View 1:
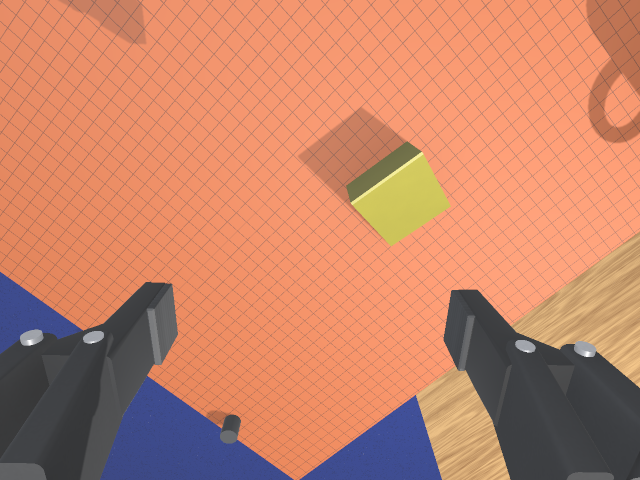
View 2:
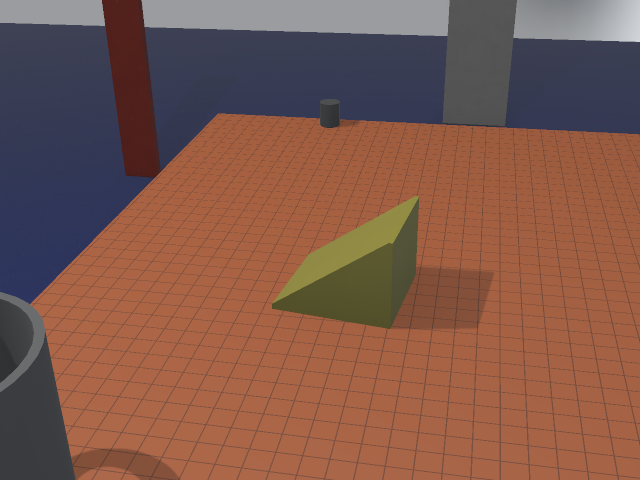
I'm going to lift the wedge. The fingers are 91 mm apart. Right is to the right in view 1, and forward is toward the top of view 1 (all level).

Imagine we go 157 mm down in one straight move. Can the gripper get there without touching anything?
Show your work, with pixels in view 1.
Path of the gripper's tip: (311, 312) to (314, 192)
Height above the table: 191 mm to 34 mm
After 147 mm, a finger hits the wedge at (385, 184).
Answer: No
